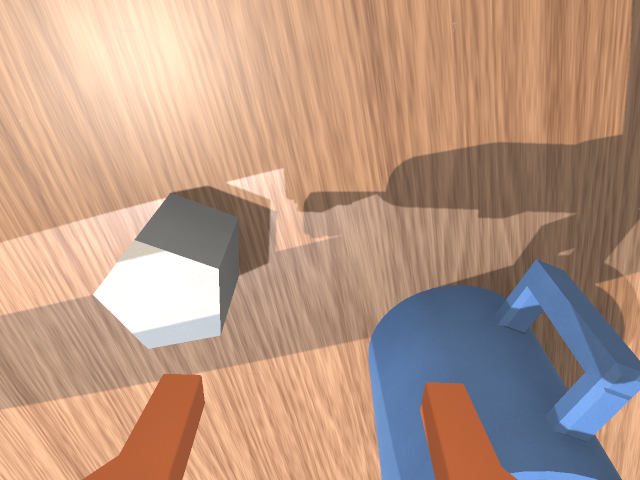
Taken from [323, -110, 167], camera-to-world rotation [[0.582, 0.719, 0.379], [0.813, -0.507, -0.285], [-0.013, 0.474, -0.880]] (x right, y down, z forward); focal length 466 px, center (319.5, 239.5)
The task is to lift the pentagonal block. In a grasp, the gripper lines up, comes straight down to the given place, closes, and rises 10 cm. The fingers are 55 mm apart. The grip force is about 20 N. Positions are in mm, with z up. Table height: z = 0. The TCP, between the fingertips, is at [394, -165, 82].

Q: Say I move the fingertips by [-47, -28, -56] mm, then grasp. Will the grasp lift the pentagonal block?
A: No.

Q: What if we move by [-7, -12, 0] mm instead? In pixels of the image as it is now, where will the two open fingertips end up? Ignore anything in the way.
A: [148, 393] and [365, 400]

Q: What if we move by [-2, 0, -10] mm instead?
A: [207, 356] and [411, 363]

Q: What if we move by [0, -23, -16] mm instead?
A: [158, 381] and [344, 387]

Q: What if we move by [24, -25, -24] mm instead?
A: [212, 410] and [378, 416]

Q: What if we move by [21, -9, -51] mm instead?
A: [255, 330] and [403, 335]

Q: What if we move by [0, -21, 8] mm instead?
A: [131, 451] and [353, 458]
